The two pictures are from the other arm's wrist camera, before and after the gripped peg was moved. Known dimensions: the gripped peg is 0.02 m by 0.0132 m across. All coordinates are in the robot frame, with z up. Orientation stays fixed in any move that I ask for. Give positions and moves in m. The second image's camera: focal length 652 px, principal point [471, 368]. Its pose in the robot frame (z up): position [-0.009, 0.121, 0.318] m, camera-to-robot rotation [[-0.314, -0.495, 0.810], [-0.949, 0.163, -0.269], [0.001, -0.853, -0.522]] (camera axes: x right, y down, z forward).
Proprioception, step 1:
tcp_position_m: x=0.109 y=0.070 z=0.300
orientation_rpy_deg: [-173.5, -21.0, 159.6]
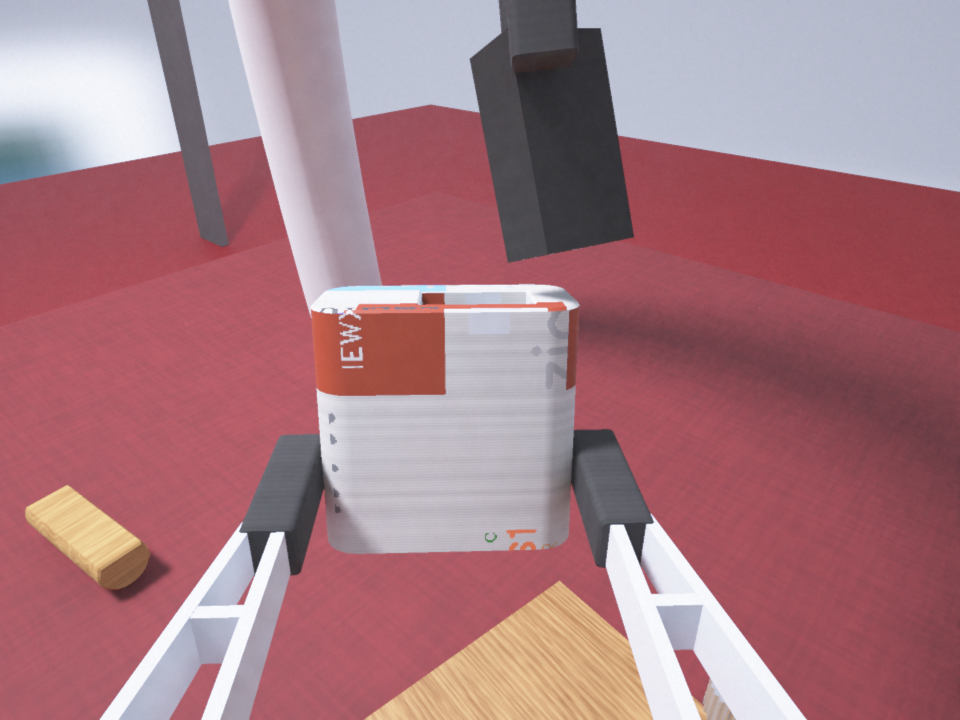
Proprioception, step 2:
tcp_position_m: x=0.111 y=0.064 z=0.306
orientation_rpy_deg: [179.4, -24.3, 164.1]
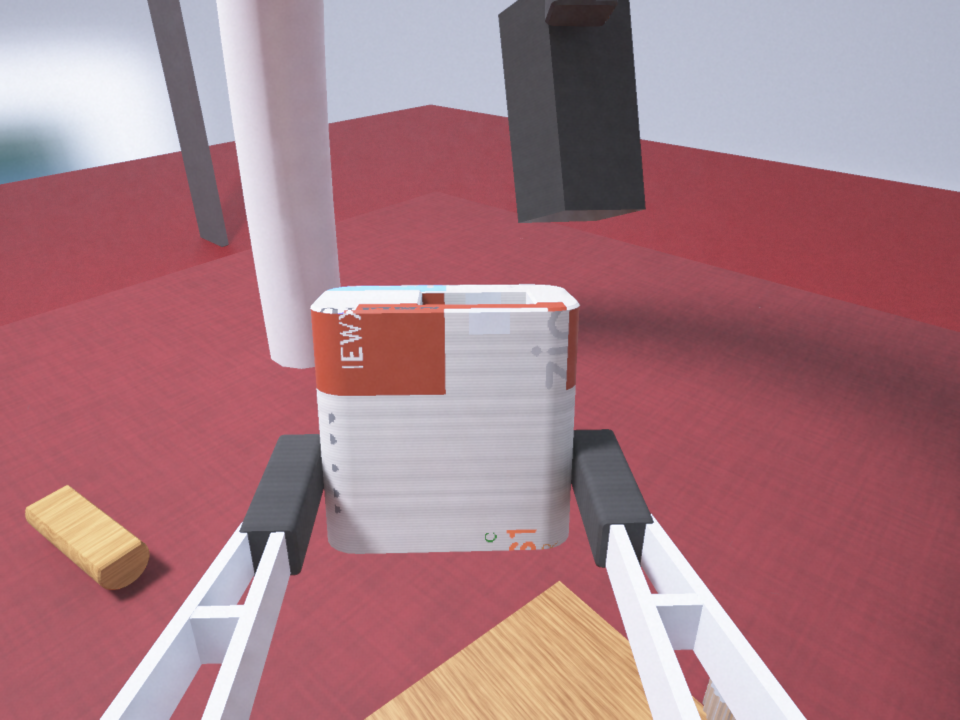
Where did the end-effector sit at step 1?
x=0.109 y=0.070 z=0.300
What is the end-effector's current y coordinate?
0.064
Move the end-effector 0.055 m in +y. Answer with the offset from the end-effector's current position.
x=0.000 y=0.055 z=0.000
